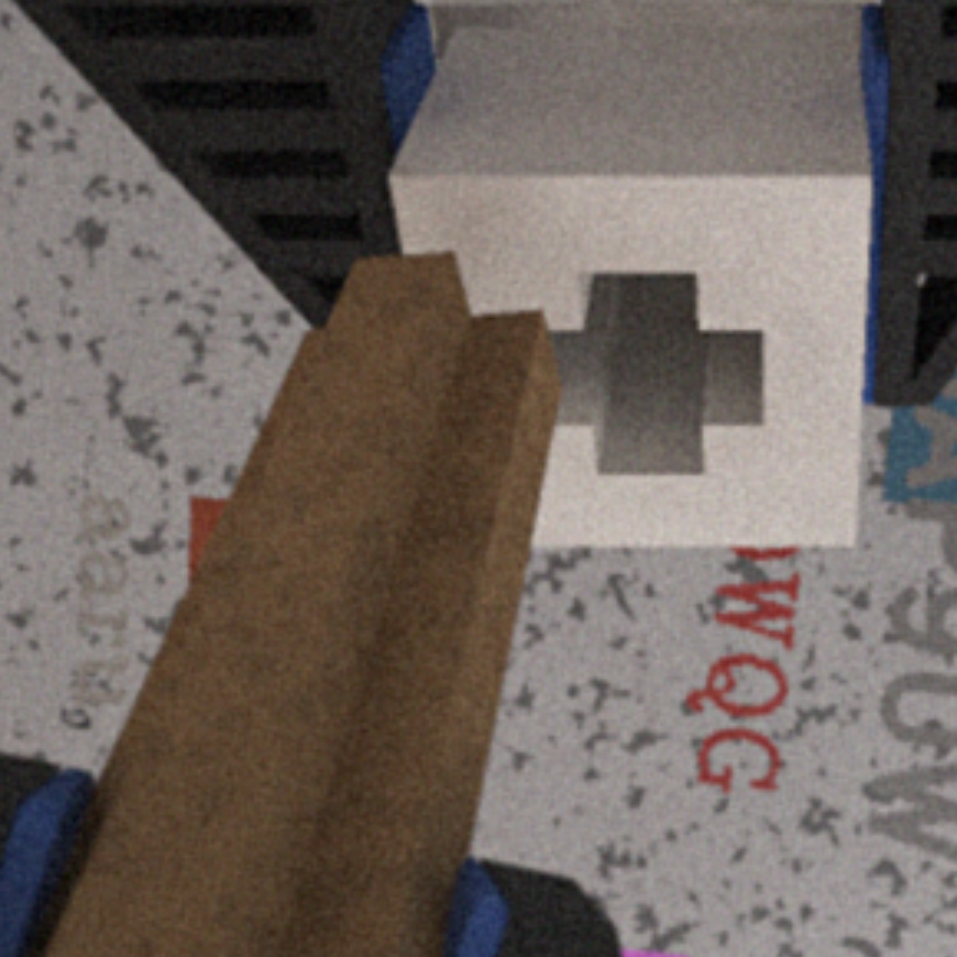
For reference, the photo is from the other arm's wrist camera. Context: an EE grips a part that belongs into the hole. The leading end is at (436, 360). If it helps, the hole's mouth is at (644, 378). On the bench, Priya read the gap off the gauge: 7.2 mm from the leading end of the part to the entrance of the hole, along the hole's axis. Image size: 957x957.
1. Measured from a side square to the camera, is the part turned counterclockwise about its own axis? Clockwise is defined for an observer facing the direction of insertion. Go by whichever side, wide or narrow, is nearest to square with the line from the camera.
Yes

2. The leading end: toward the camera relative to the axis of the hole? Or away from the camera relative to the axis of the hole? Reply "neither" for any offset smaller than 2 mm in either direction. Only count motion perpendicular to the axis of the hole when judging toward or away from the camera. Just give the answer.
Toward
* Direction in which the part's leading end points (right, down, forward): [0.00, -0.64, 0.77]
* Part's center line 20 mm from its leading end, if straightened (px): (354, 610)
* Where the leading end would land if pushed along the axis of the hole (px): (458, 292)
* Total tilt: 0°
